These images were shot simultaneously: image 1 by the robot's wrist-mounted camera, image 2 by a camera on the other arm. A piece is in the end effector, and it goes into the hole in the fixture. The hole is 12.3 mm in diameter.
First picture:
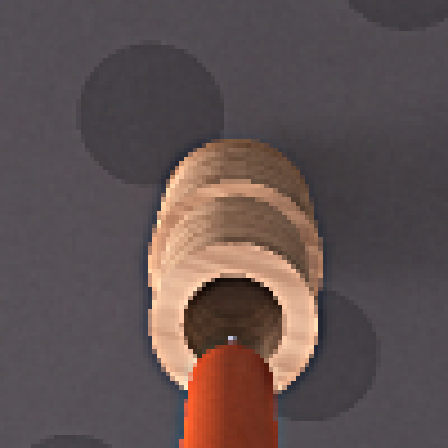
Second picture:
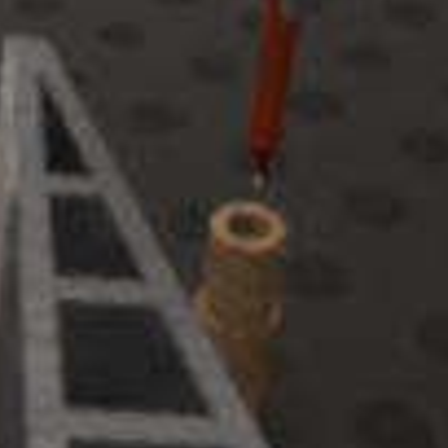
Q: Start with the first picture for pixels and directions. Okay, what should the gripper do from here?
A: Move the piece 2 mm to the far side. Then push it straight in.
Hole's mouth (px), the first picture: x=233, y=324
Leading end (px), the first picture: x=233, y=342
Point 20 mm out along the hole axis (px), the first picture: x=232, y=373
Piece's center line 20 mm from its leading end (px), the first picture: x=231, y=398
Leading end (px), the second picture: x=258, y=186
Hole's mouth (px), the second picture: x=248, y=225
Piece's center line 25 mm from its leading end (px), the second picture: x=268, y=110
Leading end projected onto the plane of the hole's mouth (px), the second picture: x=253, y=224
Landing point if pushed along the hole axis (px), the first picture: x=234, y=311
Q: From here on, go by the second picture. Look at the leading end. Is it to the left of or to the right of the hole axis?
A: Right
